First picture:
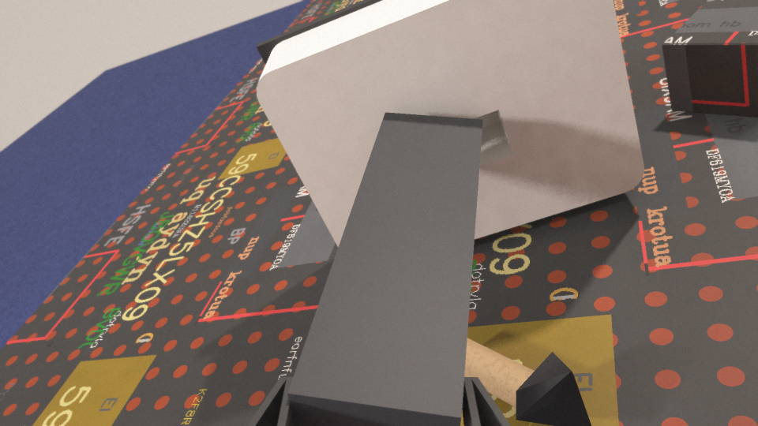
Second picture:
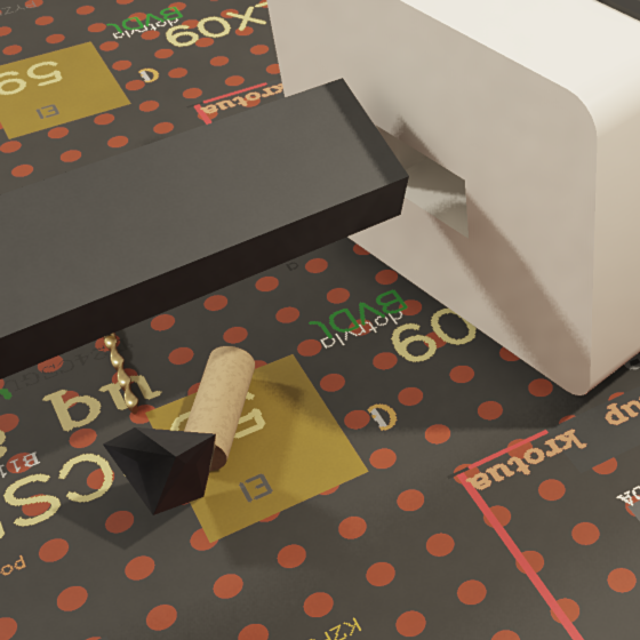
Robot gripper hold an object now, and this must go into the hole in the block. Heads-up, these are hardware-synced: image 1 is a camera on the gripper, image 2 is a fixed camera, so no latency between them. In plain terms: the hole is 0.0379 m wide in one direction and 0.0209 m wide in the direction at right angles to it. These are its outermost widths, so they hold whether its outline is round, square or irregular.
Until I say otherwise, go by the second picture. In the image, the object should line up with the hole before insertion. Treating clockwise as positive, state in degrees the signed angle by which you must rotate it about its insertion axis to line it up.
-22°
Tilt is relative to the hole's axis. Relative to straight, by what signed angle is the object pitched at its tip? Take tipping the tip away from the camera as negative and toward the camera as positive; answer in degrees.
+7°
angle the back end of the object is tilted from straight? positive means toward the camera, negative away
-7°
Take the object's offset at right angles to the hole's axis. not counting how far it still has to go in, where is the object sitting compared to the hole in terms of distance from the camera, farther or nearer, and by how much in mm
nearer, 3.3 mm
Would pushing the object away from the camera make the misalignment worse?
No
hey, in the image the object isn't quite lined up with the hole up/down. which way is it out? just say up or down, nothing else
up
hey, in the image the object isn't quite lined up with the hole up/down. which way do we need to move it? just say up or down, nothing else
down
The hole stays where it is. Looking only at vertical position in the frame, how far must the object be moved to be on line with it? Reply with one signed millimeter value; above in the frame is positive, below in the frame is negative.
-15.1 mm
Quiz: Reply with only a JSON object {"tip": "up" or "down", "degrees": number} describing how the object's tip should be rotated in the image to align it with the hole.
{"tip": "up", "degrees": 7}
